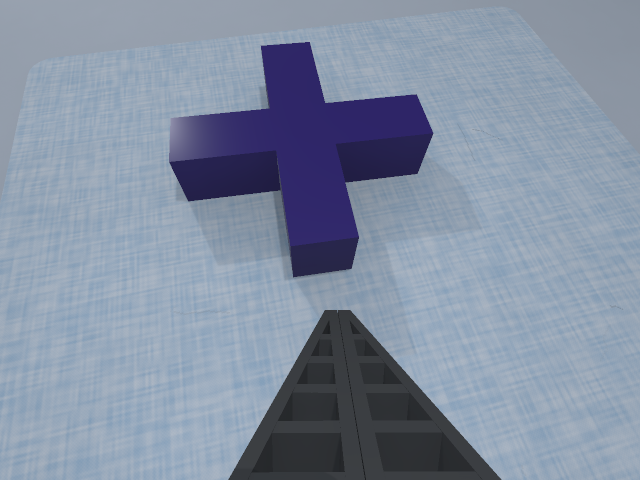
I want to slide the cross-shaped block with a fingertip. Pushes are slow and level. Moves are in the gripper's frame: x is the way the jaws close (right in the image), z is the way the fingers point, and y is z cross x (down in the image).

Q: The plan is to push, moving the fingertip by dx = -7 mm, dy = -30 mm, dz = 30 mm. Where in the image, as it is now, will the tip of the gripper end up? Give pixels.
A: (317, 220)

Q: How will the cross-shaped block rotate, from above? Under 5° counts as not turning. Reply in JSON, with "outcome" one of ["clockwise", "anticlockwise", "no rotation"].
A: {"outcome": "no rotation"}
